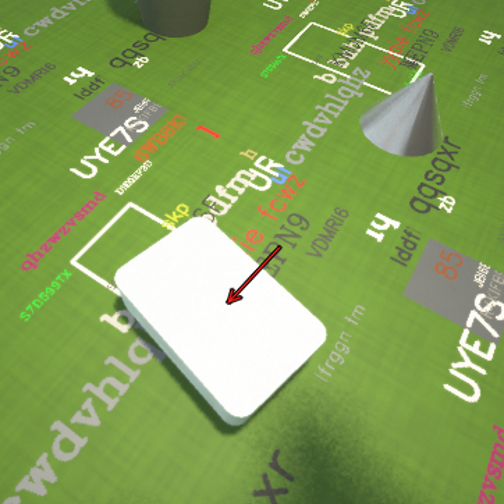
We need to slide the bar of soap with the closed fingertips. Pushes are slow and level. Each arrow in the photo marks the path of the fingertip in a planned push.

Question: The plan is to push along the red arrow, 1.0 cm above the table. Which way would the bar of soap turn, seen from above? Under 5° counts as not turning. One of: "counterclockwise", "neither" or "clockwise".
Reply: neither
